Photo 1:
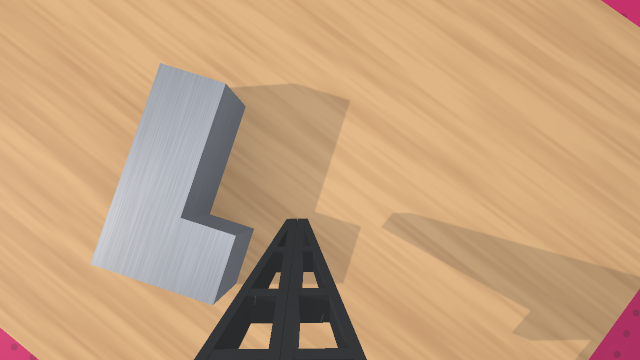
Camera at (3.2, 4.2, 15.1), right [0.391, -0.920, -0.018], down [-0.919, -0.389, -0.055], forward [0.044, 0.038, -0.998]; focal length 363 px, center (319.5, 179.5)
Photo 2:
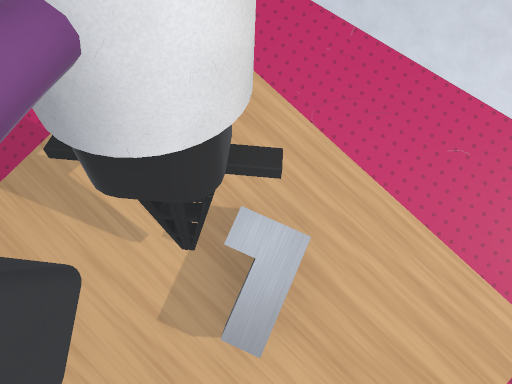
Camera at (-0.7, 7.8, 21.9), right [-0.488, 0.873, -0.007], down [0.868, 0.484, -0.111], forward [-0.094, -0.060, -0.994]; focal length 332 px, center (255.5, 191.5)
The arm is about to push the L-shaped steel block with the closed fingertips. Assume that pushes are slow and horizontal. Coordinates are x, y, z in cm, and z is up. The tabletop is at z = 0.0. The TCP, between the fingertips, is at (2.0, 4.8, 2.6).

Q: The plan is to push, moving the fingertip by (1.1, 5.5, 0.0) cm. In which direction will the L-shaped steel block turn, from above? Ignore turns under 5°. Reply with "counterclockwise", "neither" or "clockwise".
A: counterclockwise

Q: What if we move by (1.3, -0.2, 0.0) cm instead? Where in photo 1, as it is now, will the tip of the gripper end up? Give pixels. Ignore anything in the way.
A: (317, 194)

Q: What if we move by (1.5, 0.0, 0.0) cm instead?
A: (314, 187)
